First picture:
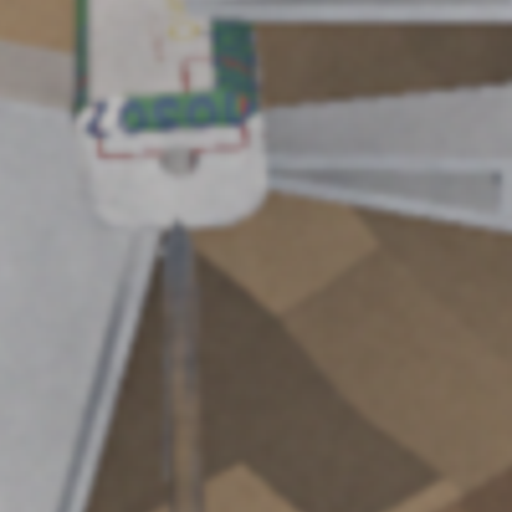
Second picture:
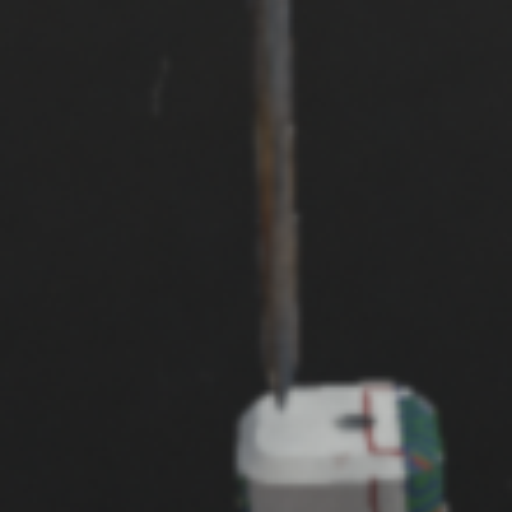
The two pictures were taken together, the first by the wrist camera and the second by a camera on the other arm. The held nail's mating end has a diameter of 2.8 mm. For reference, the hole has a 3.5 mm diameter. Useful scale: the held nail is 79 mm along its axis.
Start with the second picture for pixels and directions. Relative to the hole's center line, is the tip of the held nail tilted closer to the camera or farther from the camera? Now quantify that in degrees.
0.1° closer

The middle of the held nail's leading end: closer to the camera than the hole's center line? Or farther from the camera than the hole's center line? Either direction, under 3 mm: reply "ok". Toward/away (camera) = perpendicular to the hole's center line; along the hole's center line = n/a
ok

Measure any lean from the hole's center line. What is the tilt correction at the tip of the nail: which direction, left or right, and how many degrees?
Right, 2.2°

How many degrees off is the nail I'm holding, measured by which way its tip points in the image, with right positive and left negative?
-2.2°
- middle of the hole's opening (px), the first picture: [179, 161]
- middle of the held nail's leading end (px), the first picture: [177, 218]
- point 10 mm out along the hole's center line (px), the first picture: [182, 237]
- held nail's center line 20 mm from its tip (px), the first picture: [182, 370]
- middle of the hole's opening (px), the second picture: [354, 422]
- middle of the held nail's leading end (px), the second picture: [281, 410]
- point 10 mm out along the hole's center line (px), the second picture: [347, 300]
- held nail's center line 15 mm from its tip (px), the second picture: [275, 225]
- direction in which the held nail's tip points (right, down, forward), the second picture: [0.03, 0.95, 0.32]
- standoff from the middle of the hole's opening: 1.2 mm
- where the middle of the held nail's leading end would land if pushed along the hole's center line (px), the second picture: [282, 423]
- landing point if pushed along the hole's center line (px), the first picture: [177, 209]
